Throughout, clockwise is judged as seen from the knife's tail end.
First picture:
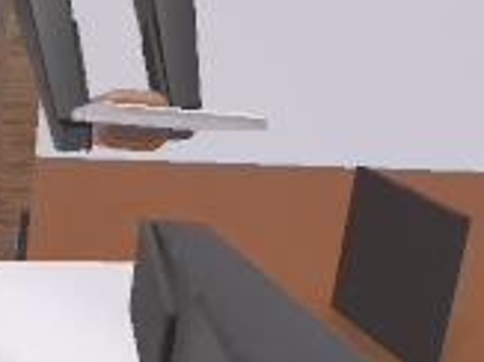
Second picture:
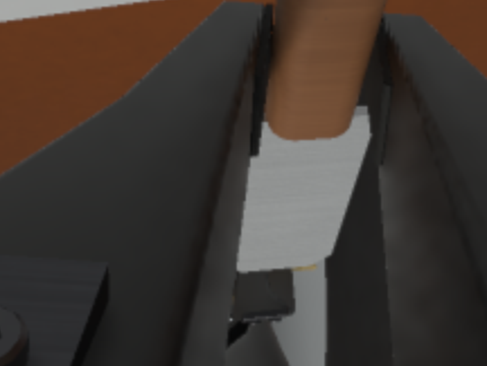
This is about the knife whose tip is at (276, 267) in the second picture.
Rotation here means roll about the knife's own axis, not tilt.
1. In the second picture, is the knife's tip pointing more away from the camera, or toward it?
away

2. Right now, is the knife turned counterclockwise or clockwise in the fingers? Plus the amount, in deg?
counterclockwise, 11 degrees
